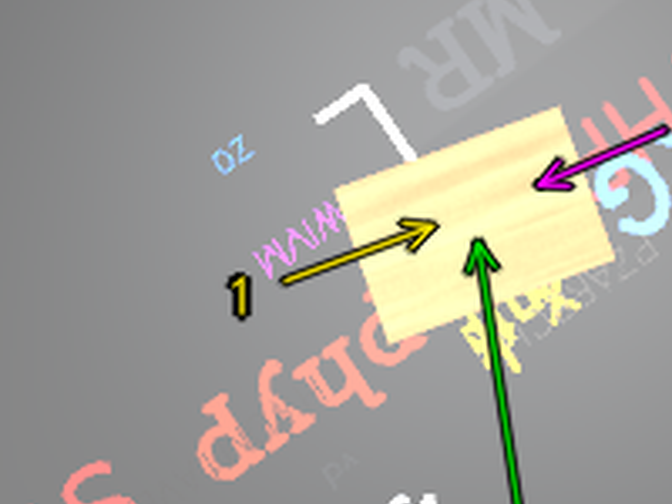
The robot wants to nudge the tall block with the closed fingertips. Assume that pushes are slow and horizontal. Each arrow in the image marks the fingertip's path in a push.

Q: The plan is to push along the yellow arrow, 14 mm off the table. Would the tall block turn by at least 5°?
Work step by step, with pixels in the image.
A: The push goes from (284, 281) to (432, 226).
In the image, it goes mostly right.
The center of mass is at (474, 215).
The push's line passes through the center of mass.
Pushing right, through the center of mass, slides it with almost no turn.
Answer: No
